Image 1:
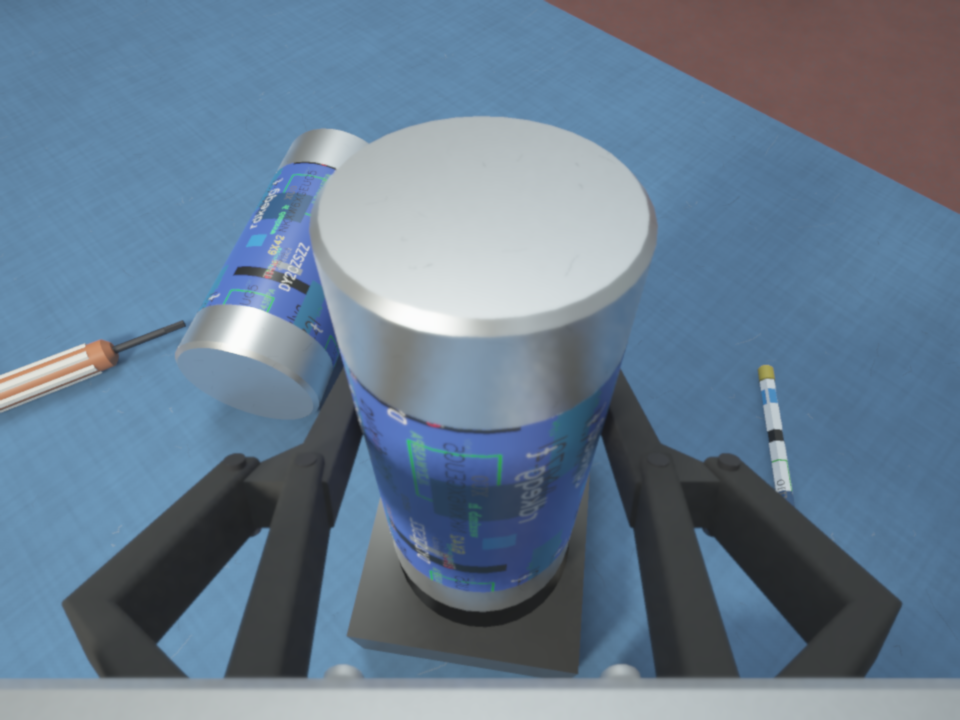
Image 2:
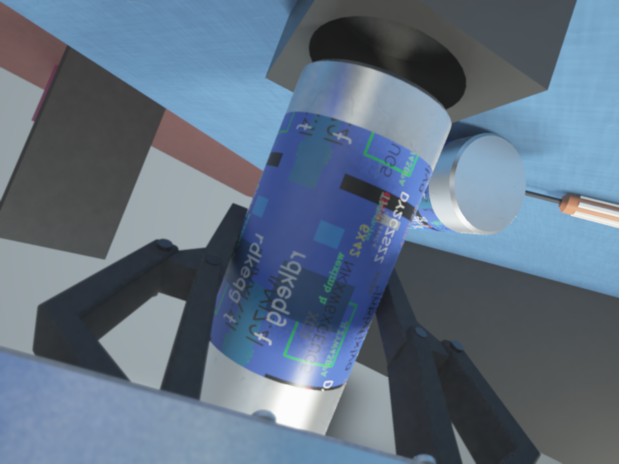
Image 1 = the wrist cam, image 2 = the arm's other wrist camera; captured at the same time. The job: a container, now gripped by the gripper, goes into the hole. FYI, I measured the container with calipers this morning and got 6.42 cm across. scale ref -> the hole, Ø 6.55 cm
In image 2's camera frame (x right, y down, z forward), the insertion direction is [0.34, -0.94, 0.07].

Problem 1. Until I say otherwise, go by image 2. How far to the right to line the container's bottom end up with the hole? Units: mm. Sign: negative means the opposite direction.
-0.4
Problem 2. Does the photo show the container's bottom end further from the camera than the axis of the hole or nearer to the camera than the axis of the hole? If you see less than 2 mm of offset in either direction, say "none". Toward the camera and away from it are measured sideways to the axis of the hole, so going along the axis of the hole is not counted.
none
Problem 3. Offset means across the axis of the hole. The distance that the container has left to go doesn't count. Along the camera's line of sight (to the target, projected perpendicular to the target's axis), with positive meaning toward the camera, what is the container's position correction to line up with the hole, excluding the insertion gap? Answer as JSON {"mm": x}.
{"mm": 1.6}
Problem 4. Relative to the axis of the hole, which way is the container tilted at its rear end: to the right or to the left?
left
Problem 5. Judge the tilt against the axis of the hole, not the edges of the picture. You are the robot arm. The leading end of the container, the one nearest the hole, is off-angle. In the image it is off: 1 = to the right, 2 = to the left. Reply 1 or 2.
1
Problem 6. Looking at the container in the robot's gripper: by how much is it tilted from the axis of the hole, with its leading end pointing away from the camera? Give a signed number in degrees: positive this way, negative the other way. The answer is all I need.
-7
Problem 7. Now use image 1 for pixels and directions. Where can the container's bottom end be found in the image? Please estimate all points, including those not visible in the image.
(480, 522)
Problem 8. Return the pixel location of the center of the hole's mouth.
(483, 534)
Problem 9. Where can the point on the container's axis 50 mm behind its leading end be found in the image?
(481, 451)
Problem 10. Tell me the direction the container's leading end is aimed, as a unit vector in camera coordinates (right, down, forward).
[0.00, 0.63, 0.78]
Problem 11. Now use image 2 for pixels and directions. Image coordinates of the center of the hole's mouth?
(383, 74)
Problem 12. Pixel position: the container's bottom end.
(375, 99)
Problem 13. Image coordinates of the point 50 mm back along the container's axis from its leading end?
(330, 212)
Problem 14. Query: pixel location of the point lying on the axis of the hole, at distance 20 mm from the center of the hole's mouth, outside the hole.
(367, 118)
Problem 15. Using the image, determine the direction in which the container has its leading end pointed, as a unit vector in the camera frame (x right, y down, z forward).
[0.37, -0.93, -0.05]
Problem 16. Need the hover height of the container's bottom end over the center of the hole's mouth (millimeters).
10.4 mm
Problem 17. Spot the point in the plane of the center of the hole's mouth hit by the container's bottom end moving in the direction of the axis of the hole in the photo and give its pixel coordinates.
(384, 76)
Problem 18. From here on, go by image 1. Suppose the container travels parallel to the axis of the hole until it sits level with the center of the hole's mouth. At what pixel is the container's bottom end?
(480, 530)
